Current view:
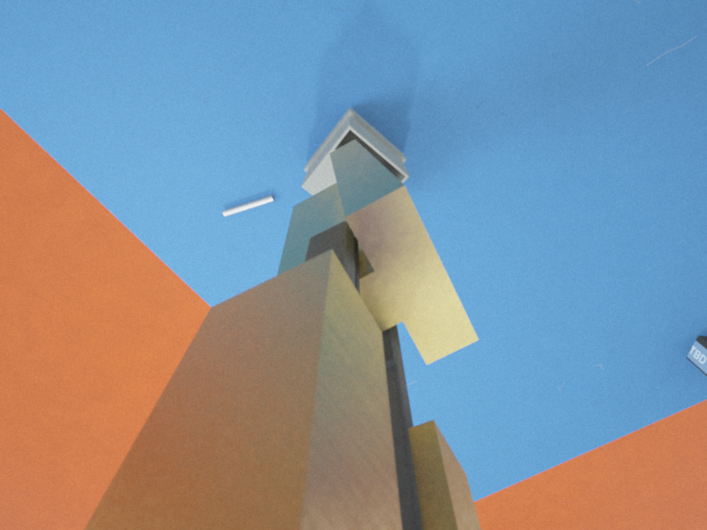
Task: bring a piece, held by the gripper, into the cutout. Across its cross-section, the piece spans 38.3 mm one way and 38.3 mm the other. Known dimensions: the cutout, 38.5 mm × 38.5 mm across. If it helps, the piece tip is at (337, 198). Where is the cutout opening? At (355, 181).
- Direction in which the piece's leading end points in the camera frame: [-0.08, -0.36, 0.93]

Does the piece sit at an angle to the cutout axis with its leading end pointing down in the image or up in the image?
Down

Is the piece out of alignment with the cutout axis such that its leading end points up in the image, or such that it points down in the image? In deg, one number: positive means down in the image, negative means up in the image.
5

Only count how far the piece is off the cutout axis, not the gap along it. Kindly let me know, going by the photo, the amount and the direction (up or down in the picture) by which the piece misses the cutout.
Up, 3 mm

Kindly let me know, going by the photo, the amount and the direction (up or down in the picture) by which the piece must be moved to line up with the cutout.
Down, 3 mm
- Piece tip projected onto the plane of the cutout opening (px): (339, 176)
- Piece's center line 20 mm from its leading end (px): (339, 208)

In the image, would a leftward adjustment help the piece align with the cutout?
No

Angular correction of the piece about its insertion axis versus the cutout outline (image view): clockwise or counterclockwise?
counterclockwise

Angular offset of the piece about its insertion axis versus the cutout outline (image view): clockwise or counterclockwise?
clockwise

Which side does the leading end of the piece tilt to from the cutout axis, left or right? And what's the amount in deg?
5° left

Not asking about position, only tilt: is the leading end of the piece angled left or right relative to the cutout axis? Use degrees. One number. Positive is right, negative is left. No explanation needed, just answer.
-5
